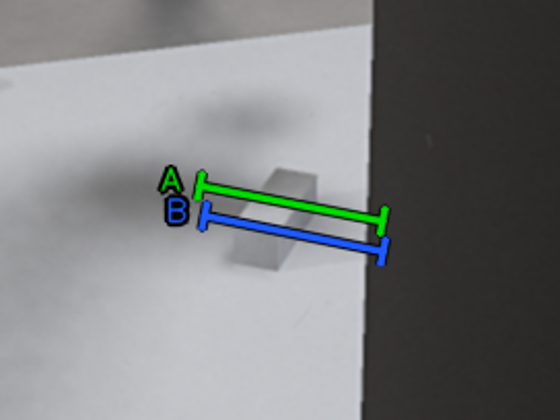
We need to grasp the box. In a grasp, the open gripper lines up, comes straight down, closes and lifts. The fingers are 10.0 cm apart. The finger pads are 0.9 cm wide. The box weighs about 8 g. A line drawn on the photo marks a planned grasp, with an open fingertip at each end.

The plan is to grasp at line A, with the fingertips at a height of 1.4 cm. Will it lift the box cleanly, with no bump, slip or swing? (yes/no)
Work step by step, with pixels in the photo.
Open fingertips: [199, 185] and [382, 221]
Way in: clear.
The fingers overlap it by 0.9 cm from their tips.
Width at the pads: 2.2 cm
Once gripped, the pads press on it head-on.
Weight: about 8 g
Center of mass: [277, 217], 1.2 cm horizontally from the middle of where it's gripped
The pads can hold that.
Answer: yes
